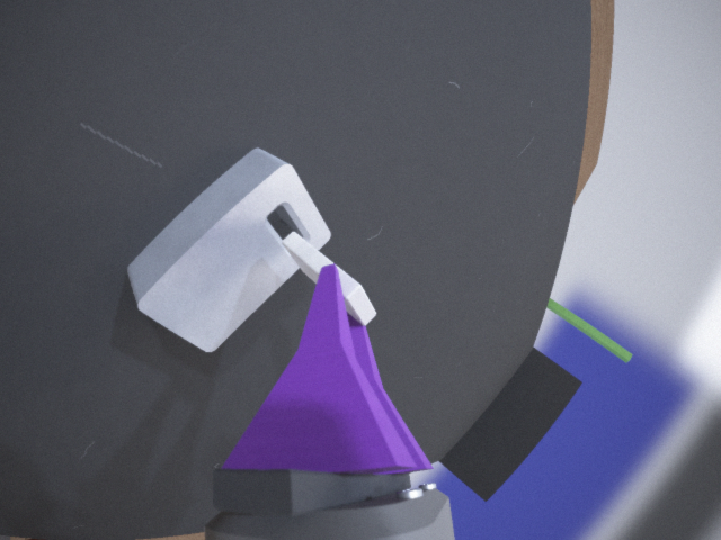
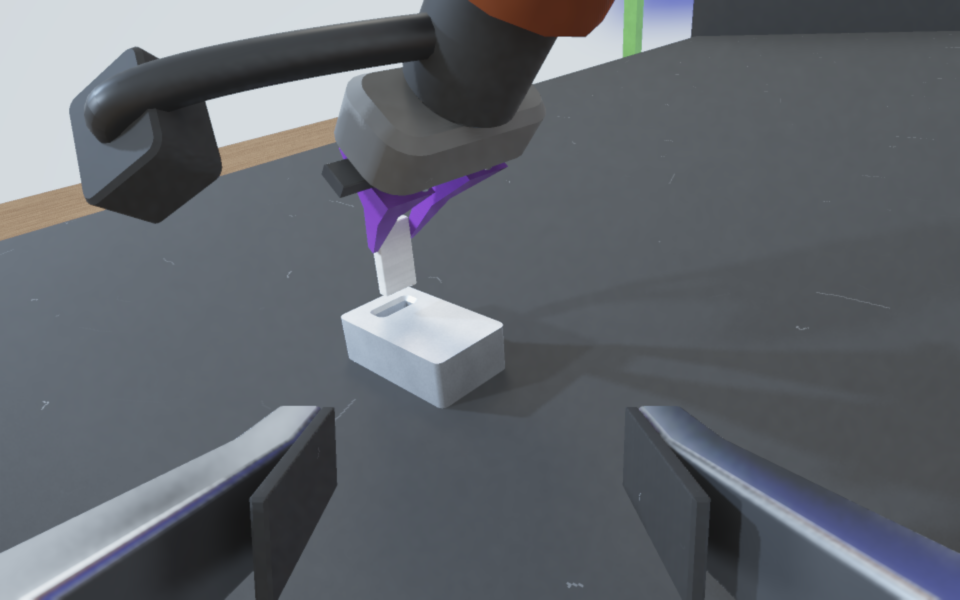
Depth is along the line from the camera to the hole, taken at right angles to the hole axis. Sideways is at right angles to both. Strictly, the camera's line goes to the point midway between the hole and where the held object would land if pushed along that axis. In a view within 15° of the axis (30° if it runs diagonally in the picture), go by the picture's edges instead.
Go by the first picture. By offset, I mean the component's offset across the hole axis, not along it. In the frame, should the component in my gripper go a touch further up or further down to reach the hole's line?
up
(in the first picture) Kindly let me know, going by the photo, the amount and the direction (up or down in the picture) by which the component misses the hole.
Down, 3.8 mm
